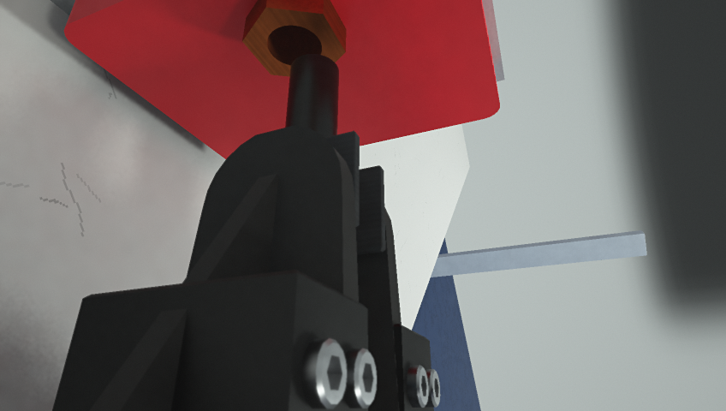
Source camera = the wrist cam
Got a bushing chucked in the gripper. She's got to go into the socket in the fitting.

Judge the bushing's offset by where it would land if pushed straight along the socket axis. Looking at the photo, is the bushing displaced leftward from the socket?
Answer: No
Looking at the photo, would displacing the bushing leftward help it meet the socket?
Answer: Yes
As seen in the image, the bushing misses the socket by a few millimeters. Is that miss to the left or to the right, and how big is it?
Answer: To the right, 4 mm
